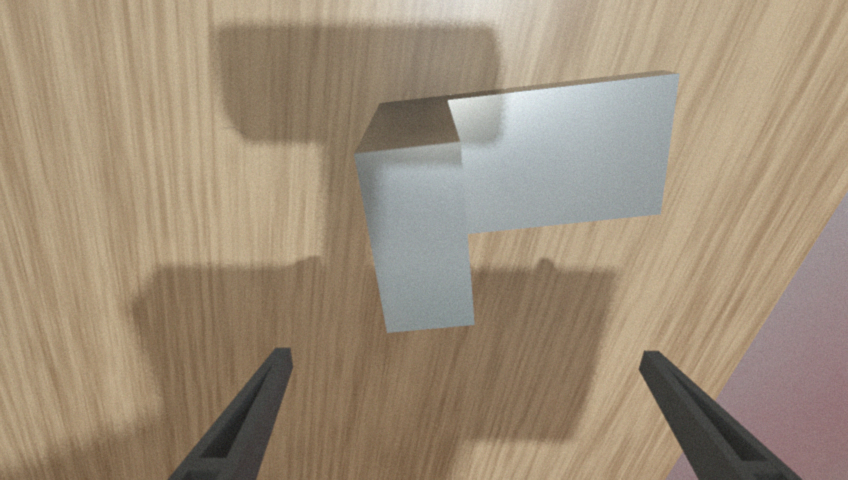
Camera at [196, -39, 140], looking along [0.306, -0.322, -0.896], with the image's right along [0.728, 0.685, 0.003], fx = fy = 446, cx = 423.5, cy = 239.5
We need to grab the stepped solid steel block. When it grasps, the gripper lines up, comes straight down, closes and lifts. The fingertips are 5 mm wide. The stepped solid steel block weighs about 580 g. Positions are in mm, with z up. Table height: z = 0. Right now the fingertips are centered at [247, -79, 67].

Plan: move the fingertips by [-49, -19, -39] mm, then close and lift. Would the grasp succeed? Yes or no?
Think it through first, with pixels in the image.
Open fingertips: [137, 200] and [412, 203]
Their height above the table: 28 mm
Way in: a finger hits the stepped solid steel block at [423, 264].
Answer: No

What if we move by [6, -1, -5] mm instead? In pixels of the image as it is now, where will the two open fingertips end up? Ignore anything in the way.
[318, 357] and [644, 360]

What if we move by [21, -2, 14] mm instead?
[356, 468] and [725, 470]
